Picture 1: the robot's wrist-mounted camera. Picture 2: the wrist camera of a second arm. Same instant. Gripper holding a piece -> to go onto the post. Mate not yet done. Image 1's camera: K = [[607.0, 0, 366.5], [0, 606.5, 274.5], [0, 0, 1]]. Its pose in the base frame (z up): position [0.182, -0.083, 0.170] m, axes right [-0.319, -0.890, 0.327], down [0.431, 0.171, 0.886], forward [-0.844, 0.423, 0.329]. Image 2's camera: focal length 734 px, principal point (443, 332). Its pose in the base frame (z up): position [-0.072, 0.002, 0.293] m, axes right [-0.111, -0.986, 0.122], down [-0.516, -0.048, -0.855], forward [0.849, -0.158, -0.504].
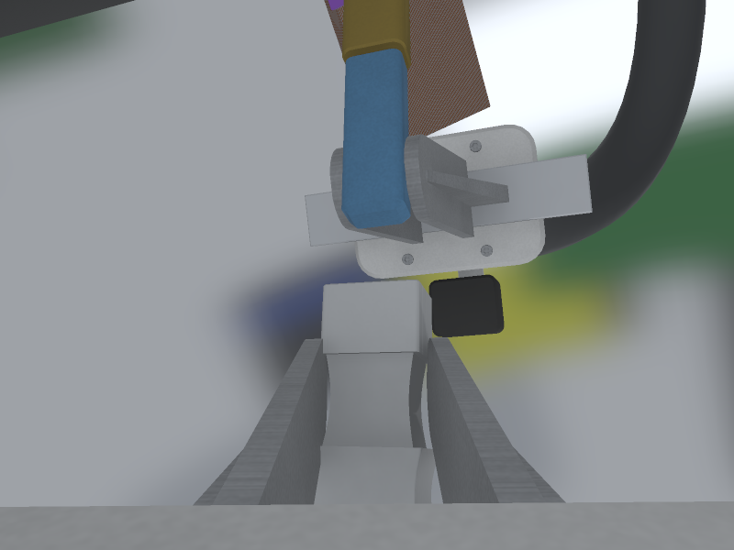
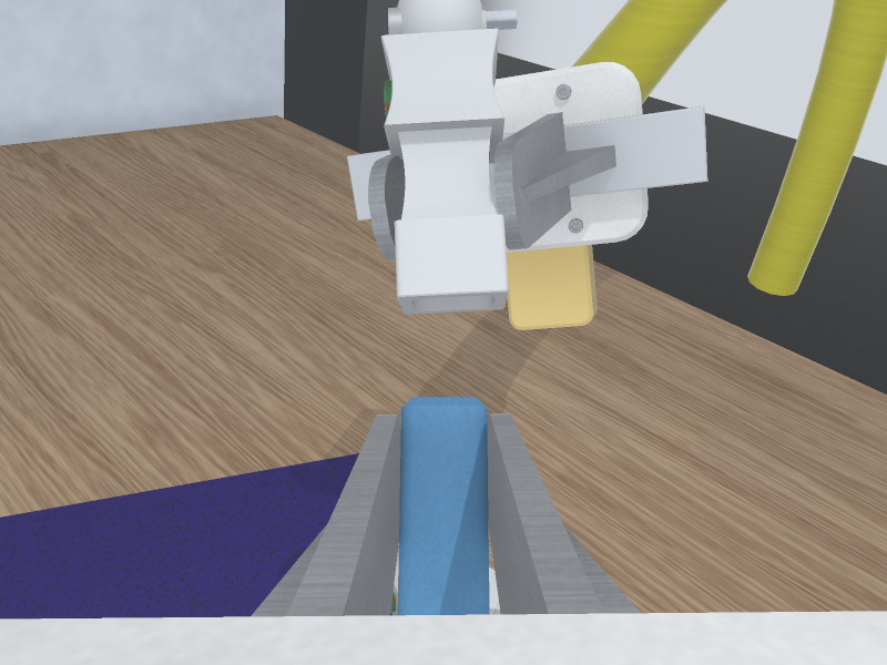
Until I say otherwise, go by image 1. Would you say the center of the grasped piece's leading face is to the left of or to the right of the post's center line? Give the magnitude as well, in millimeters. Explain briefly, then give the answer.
Leading end at (379, 291), post at (376, 219)
Gap along the axis ≈ 21.3 mm
Pushed straight on, it lands at (379, 212)
Its miss has a component of 3.0 px to the right
Scale that way ≈ 3.95 px/mm
Offset = 3.0 / 3.95 = 0.8 mm
Answer: right, 0.8 mm
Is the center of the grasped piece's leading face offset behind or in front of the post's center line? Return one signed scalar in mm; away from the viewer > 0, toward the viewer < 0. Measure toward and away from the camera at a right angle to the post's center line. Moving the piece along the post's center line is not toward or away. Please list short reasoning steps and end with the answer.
Image 1: leading end at (379, 291), post at (376, 219)
Image 2: leading end at (453, 303), post at (444, 400)
Let g be the gap along the axis, d the offset away from image 1's camera, and s the offset to the right in image 1
s ≈ 0.7 mm
In image 1 it looks 17.0 mm out along the axis: 0.88 g + 0.47 d = 17.0
In image 2 it looks 20.3 mm out along the axis: 0.98 g + 0.18 d + 0.05 s = 20.3
Solving: g = 21.4 mm, d = -3.9 mm
Answer: -3.9
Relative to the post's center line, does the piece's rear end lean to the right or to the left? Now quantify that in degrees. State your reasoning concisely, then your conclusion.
Leading end at (379, 291)
30 mm back along its center line: (376, 422)
If it were straight, that would be at (379, 420)
The difference has a component of 2.4 px to the left
At about 4.56 px/mm, that's 2.4 / 4.56 = 0.5 mm
Its rear end leans asin(0.5 / 30) = 1° that way, so its leading end points to the right
Answer: left, 1°
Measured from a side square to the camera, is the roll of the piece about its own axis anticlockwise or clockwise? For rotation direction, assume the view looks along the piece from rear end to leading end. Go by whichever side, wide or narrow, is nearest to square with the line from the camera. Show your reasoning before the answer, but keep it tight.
Across its leading end, its midline runs from (334, 293) to (426, 289)
Square to the camera, that would run from (331, 290) to (426, 292)
So it's rolled about 15° anticlockwise
Answer: anticlockwise
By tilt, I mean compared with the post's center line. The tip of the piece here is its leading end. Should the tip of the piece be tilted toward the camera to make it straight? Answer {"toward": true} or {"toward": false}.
{"toward": false}
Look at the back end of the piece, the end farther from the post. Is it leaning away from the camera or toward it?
Away
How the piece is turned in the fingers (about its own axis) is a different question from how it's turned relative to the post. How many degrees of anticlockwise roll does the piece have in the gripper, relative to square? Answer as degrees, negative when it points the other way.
15
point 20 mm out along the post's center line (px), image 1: (376, 292)
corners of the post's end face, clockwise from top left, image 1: (348, 215), (396, 209), (403, 223), (357, 229)
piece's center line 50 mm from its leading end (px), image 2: (442, 84)
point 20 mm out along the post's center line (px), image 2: (444, 304)
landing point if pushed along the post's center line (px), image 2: (453, 404)
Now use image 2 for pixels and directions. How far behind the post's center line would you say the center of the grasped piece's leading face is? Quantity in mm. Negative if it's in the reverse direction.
3.5
